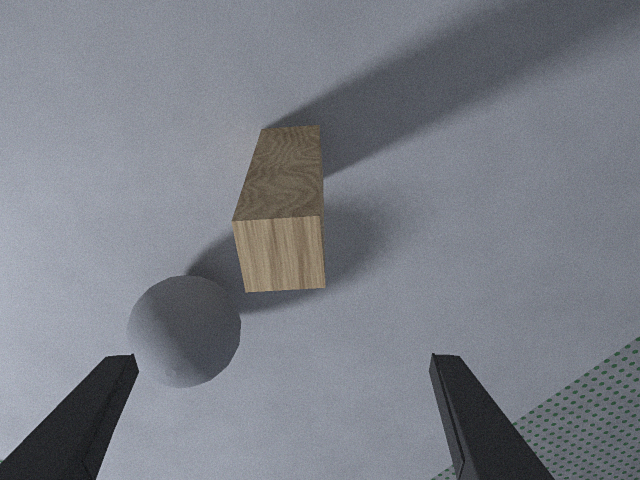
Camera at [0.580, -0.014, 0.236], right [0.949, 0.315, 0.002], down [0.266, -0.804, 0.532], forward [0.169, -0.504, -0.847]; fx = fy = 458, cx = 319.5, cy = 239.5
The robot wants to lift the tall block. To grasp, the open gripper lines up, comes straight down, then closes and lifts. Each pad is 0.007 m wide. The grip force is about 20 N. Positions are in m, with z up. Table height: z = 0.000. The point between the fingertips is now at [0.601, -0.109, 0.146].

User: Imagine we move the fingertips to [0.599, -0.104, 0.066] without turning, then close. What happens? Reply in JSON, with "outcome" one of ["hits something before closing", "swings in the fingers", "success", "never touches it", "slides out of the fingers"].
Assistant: {"outcome": "success"}

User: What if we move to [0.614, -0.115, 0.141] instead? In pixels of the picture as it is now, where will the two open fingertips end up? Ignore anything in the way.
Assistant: [183, 371] and [455, 370]

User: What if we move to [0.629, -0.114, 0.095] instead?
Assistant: [250, 285] and [461, 284]

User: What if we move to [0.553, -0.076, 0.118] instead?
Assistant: [5, 165] and [302, 165]

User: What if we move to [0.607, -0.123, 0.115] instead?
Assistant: [178, 326] and [409, 326]

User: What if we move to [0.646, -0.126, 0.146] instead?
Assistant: [273, 430] and [533, 429]

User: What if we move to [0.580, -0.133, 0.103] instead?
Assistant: [111, 306] and [328, 305]

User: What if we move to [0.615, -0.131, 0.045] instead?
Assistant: [229, 244] and [394, 243]
